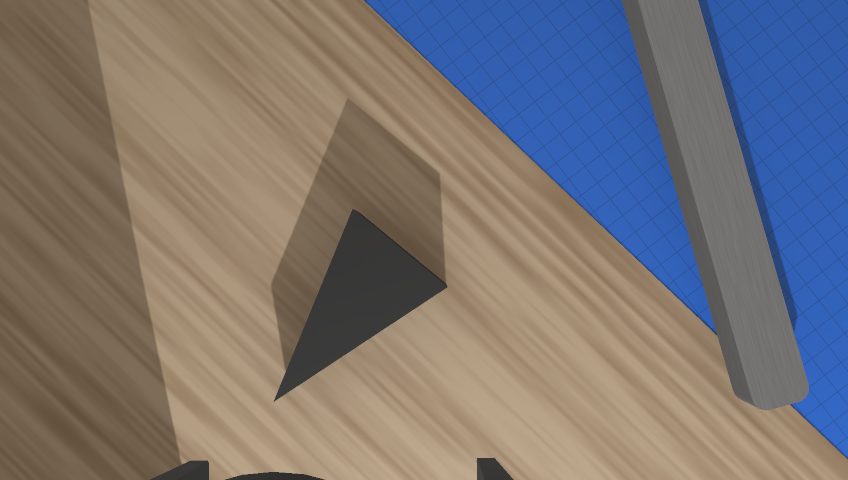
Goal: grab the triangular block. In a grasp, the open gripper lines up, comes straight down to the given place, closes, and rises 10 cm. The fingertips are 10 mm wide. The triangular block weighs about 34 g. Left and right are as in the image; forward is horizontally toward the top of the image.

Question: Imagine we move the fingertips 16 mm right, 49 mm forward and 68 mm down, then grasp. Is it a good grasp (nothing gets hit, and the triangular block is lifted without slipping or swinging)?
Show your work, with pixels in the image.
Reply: Open fingertips: [319, 282] and [503, 280]
Their height above the table: 10 mm
Way in: clear.
The fingers overlap it by 12 mm from their tips.
Width at the pads: 49 mm
Once gripped, the pads press on it about 10° from head-on.
Weight: about 34 g
Center of mass: [361, 296], 12 mm horizontally from the middle of where it's gripped
The pads can hold that.
Answer: Yes

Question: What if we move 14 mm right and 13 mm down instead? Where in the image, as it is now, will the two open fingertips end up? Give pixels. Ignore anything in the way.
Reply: [272, 459] and [519, 457]

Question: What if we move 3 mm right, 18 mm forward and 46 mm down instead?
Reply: [270, 374] and [475, 372]

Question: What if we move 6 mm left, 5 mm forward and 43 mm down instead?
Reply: [240, 413] and [448, 411]

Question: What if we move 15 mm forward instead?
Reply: [209, 422] and [476, 419]

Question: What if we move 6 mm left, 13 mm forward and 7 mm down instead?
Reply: [199, 422] and [455, 419]

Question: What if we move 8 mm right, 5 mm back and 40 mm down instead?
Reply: [277, 444] and [488, 442]

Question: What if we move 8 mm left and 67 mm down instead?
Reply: [257, 407] and [442, 405]

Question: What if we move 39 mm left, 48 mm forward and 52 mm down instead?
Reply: [161, 287] and [358, 285]
